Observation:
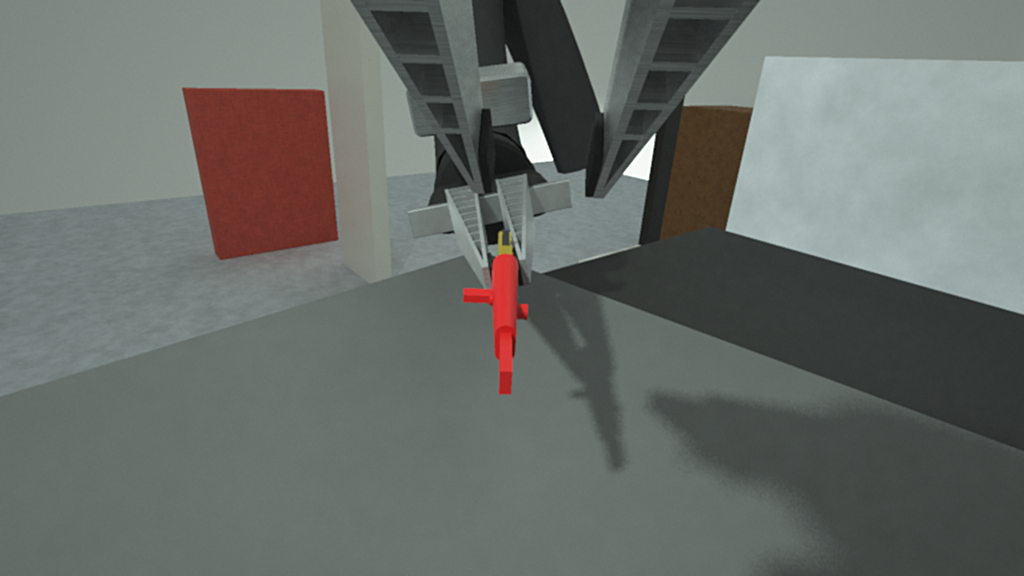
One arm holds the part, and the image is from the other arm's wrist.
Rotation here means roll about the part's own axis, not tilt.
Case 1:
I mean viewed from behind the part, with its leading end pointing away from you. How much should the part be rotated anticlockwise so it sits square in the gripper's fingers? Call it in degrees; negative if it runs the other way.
-12.5
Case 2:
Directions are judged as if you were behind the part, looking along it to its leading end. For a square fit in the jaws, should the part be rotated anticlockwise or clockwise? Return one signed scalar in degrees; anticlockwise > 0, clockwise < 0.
-12.5
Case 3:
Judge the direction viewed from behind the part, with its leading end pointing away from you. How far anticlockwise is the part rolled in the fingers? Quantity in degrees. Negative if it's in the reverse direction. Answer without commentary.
12.5
